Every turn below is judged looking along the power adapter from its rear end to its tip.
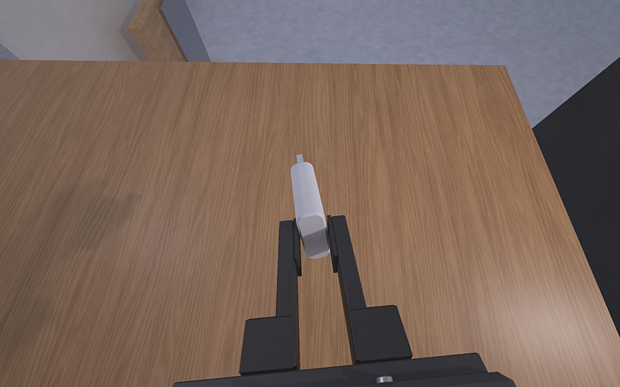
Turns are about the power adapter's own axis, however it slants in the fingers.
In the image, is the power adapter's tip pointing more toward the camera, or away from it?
Away
